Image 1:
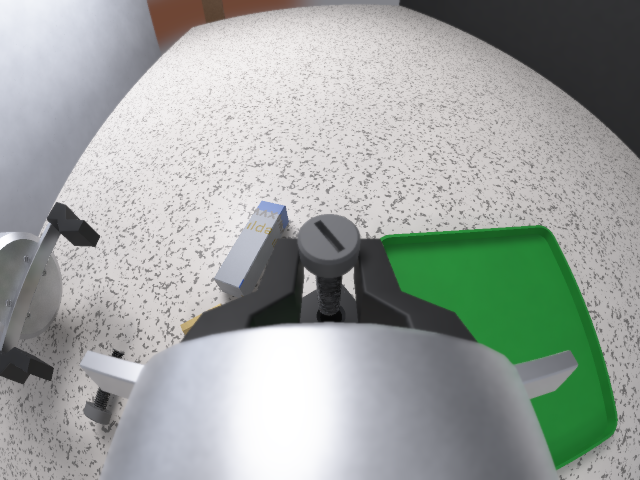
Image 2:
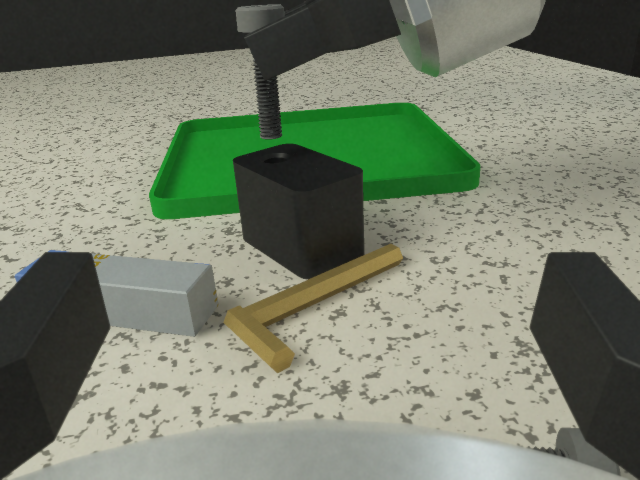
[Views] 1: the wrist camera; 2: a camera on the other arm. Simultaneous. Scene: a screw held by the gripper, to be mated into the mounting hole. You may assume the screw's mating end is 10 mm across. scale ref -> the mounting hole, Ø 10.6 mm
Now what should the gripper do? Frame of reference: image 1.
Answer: Move the screw 0.7 mm right and 0.8 mm toward the camera. Then guide it straight in.

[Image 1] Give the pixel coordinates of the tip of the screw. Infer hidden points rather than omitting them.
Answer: (328, 305)

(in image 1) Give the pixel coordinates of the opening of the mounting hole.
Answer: (331, 315)

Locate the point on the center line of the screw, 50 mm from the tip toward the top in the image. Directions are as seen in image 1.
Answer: (328, 240)

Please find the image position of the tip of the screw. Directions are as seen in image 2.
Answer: (271, 136)

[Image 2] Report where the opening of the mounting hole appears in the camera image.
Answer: (275, 157)

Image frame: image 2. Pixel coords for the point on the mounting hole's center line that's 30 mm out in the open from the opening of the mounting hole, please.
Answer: (268, 89)

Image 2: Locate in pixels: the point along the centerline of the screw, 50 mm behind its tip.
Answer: (260, 12)

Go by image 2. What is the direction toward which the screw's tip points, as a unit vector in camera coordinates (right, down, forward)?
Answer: [0.05, 0.90, 0.43]

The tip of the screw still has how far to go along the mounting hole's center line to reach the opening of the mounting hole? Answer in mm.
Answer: 10.0 mm

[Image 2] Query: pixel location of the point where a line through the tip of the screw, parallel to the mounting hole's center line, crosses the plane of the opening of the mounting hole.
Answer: (273, 158)

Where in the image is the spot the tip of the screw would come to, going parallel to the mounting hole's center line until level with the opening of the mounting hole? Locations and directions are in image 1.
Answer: (329, 314)

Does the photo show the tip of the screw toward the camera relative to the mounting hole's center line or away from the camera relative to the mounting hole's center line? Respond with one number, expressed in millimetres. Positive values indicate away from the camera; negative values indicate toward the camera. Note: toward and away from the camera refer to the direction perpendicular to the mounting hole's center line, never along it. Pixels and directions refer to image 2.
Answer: -0.7
